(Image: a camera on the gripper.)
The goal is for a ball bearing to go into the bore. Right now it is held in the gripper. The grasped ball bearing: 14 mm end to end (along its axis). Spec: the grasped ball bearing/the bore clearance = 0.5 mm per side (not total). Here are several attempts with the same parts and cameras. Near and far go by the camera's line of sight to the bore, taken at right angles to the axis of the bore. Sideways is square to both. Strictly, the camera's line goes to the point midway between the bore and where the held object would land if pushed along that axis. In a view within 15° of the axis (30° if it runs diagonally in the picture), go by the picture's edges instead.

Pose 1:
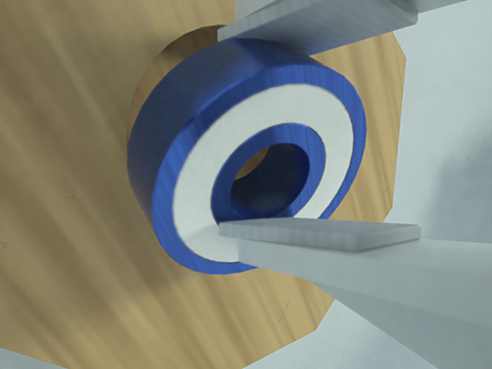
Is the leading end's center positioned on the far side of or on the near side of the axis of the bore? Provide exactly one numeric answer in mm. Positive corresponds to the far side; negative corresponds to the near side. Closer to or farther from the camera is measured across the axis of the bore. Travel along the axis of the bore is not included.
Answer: -2
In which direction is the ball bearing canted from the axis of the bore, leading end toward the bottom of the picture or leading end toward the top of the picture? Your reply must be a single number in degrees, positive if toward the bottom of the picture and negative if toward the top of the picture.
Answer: -19
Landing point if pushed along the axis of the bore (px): (216, 140)

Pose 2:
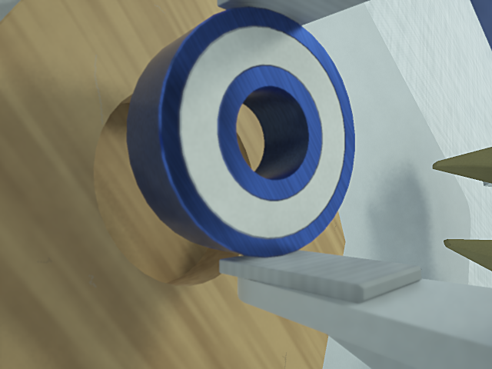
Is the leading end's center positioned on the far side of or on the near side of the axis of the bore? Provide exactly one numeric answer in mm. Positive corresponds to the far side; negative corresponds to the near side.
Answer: 2
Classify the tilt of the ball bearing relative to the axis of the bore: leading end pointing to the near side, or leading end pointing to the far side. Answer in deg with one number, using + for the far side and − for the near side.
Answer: 14
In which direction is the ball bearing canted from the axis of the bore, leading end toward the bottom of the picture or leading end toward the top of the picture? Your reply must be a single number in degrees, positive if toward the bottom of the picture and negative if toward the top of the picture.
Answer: -5
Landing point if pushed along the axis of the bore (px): (187, 155)

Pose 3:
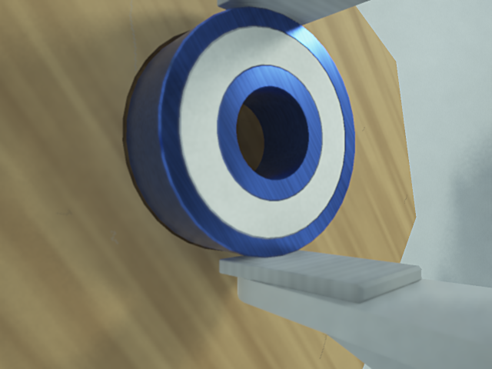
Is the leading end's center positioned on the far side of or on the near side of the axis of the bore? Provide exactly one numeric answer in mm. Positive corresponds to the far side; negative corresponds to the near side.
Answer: 0
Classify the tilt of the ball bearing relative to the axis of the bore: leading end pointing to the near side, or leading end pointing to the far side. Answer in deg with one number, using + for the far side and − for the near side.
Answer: 0
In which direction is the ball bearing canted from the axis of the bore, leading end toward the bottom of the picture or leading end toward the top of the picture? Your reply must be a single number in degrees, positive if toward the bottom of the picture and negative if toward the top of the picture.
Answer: 0
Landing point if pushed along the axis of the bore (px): (231, 140)

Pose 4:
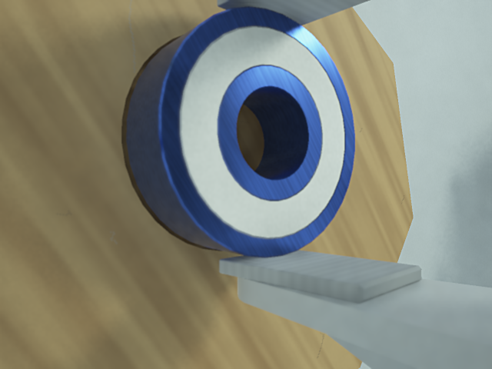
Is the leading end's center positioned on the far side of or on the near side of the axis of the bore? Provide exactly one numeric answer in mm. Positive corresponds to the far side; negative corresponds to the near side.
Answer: 0
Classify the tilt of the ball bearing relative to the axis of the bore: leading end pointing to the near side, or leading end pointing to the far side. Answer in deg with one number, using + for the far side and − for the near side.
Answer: 0
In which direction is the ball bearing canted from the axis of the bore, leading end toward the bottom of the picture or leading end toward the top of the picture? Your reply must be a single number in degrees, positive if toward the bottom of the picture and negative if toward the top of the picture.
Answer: 0
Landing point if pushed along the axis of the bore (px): (228, 141)

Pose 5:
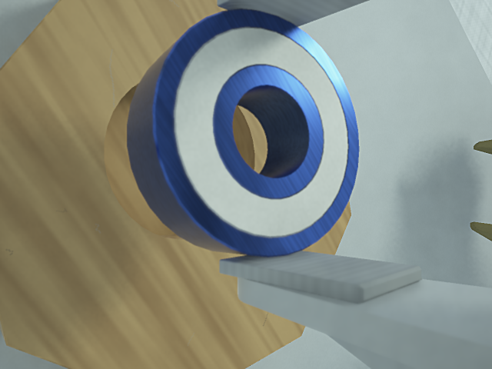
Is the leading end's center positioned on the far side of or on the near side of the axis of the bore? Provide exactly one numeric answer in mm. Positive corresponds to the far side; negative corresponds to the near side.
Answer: -5
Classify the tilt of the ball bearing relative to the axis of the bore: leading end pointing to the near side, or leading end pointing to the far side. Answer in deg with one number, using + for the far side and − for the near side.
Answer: 3
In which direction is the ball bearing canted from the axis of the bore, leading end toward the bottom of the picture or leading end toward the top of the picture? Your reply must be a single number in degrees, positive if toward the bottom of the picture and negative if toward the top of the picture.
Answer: 5
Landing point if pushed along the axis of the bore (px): (171, 154)

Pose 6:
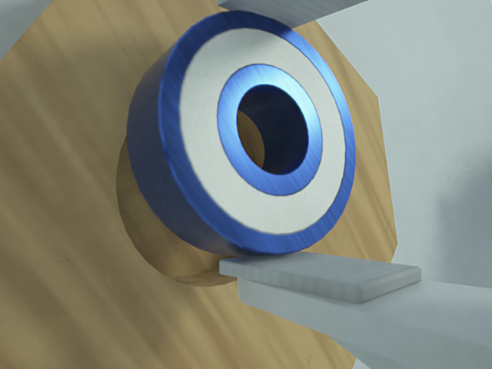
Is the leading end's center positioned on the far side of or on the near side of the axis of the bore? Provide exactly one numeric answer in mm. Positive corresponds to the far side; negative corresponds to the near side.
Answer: 0
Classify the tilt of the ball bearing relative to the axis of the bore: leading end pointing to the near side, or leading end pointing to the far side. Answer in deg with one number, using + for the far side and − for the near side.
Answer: -1
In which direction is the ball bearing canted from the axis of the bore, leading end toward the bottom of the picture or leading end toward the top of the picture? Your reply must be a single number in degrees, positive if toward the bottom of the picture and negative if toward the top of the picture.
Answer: 8
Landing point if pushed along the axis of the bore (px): (212, 149)

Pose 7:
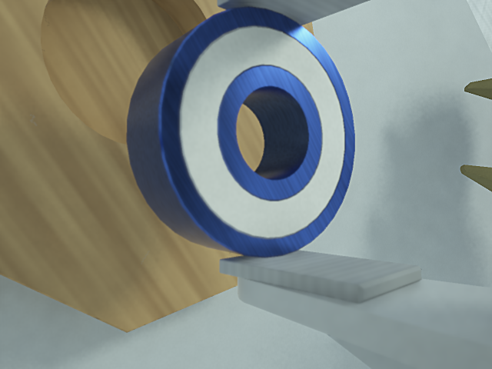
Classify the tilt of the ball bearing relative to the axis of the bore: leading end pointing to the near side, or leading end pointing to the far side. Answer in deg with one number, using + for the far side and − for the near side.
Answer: 0
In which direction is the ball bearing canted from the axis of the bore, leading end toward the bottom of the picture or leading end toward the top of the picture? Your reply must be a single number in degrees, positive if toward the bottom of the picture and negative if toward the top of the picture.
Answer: 0
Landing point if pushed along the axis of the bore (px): (175, 150)
